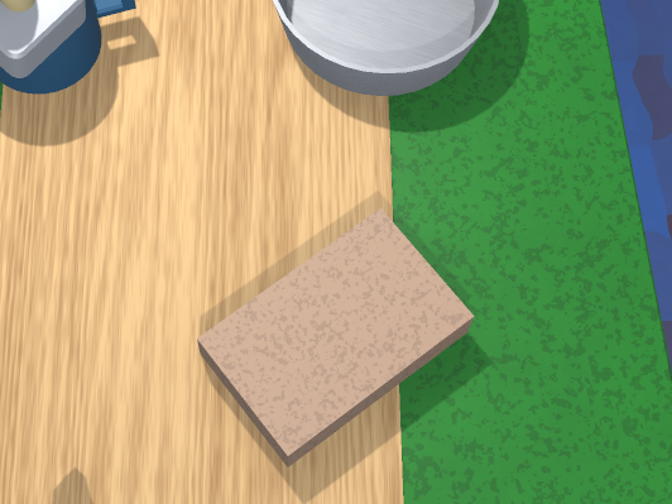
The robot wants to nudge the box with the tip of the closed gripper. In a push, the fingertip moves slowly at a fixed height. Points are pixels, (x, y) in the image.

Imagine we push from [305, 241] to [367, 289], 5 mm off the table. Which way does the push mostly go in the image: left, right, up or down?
right

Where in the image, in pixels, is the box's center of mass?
[335, 335]

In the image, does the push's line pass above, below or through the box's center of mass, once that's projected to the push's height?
Above it

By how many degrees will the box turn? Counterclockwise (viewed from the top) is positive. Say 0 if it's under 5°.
-21
